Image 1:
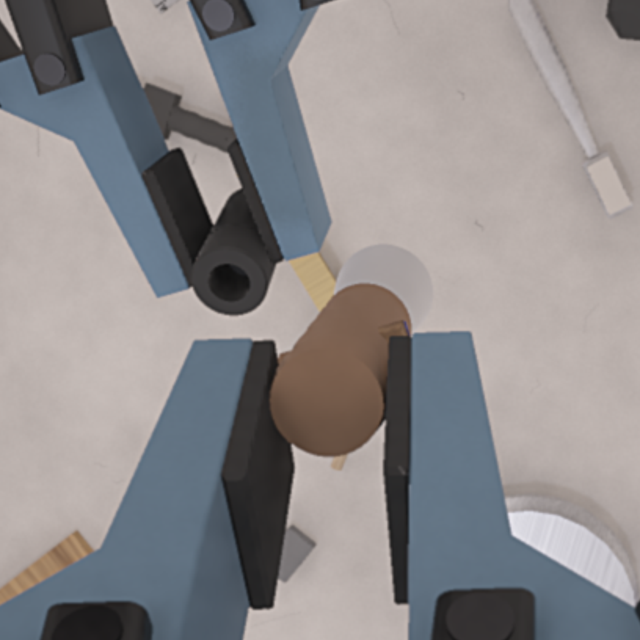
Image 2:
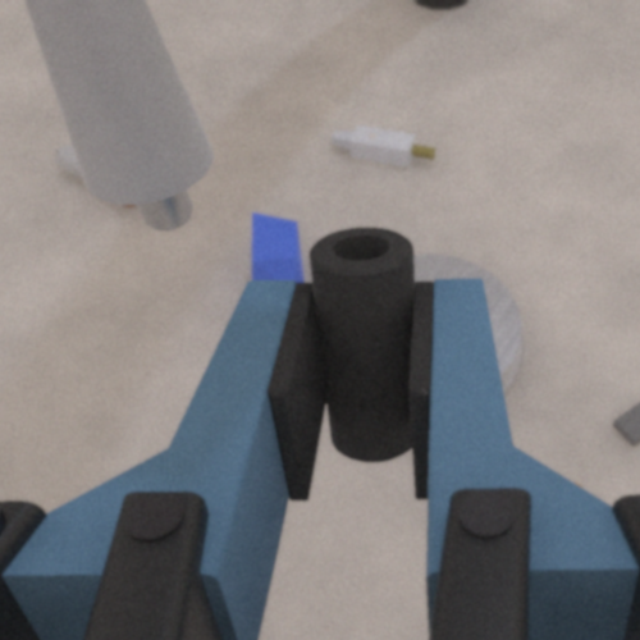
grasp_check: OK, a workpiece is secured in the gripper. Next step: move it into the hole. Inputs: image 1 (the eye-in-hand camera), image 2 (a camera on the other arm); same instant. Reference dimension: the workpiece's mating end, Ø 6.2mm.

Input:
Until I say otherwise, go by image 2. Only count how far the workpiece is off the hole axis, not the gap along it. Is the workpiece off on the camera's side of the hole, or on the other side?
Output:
the other side

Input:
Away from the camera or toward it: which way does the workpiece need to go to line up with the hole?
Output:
toward

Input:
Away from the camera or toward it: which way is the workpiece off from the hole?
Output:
away

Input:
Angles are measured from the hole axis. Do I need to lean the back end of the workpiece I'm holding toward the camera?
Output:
No.

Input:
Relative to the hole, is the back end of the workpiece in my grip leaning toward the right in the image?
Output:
No

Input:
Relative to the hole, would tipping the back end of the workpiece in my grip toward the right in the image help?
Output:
Yes

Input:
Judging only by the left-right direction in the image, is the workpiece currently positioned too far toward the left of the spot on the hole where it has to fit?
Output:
Yes
